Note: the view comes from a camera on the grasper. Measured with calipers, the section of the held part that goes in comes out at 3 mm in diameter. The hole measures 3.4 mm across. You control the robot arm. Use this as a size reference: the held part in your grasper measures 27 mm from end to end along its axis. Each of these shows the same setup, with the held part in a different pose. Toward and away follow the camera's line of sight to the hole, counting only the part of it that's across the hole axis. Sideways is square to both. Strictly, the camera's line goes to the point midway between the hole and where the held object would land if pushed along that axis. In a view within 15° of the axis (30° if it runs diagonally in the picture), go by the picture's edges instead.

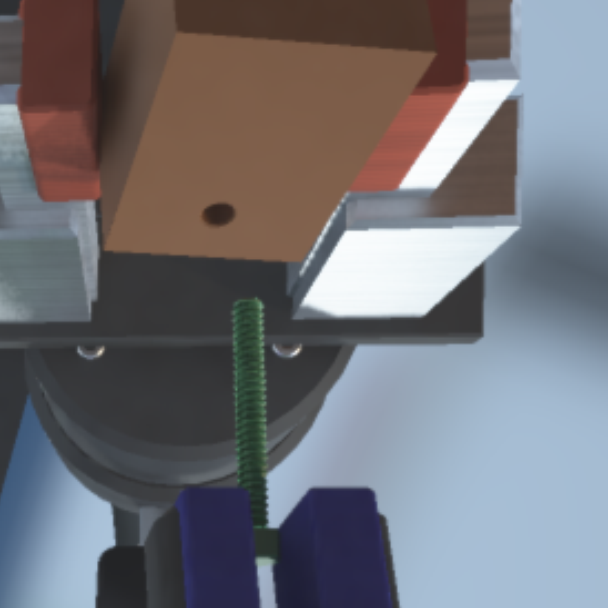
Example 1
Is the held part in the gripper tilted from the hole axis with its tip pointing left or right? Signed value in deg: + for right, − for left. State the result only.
4
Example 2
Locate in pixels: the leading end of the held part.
[247, 303]
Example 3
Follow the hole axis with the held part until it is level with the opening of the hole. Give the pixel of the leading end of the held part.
[236, 206]

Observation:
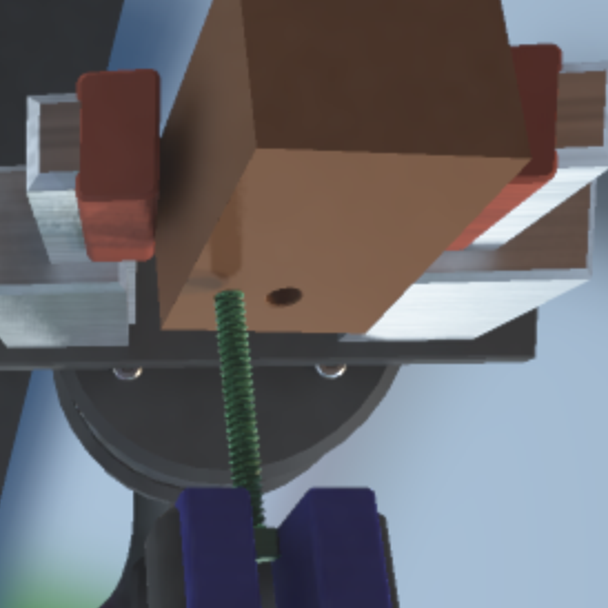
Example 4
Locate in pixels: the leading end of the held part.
[228, 294]
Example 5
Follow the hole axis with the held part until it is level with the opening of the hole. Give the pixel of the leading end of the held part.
[227, 283]

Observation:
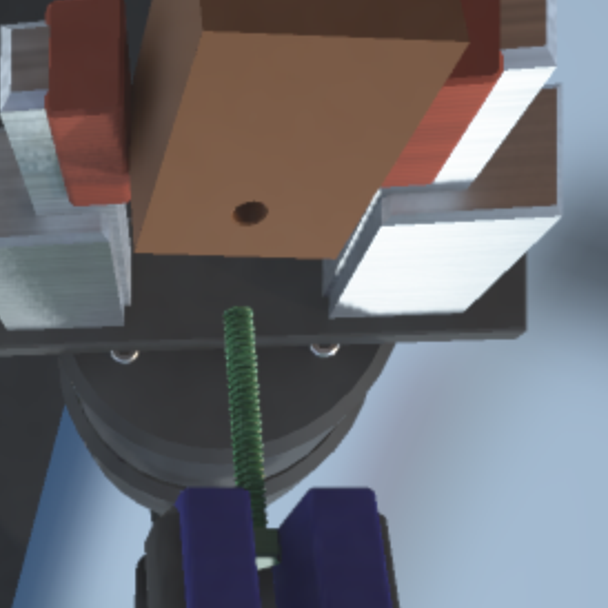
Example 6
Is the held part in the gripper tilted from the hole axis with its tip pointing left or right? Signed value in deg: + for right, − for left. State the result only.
2
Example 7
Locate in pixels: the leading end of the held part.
[237, 312]
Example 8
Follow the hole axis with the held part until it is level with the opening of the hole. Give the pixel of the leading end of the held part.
[227, 218]

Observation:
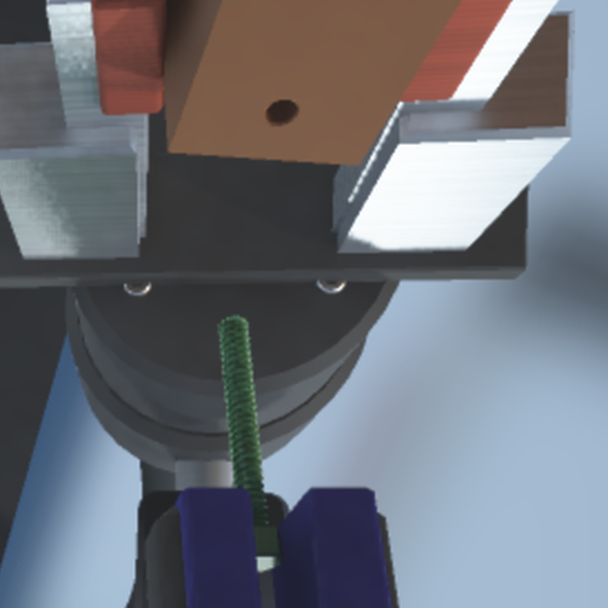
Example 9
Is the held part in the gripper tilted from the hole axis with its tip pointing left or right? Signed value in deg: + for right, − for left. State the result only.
-1
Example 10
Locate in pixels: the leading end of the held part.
[232, 323]
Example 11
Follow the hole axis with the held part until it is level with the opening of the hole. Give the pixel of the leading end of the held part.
[215, 129]

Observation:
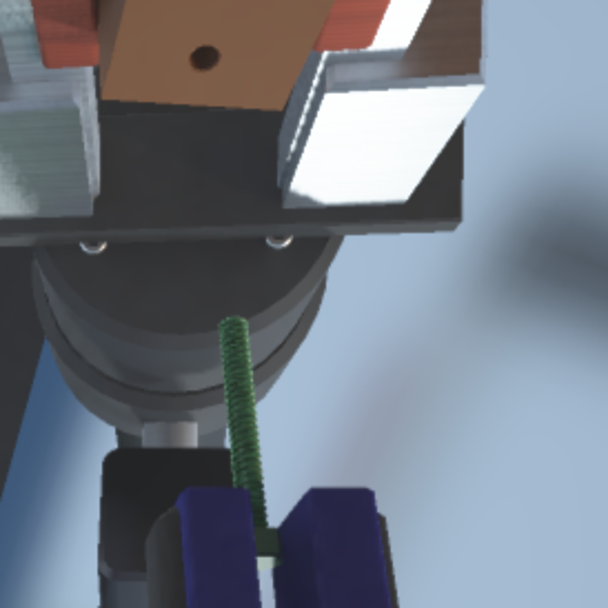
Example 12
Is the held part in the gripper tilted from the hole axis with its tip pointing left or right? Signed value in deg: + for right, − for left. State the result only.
0
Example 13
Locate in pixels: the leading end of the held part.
[232, 323]
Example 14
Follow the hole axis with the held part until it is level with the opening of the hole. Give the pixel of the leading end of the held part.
[205, 51]

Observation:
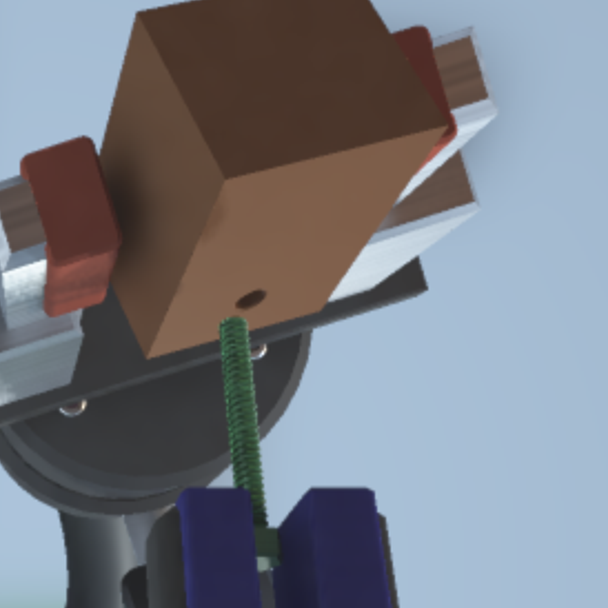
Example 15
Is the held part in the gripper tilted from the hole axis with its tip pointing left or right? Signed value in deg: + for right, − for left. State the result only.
17
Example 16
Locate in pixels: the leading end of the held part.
[232, 323]
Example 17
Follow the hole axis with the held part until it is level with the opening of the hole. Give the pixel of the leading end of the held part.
[215, 289]
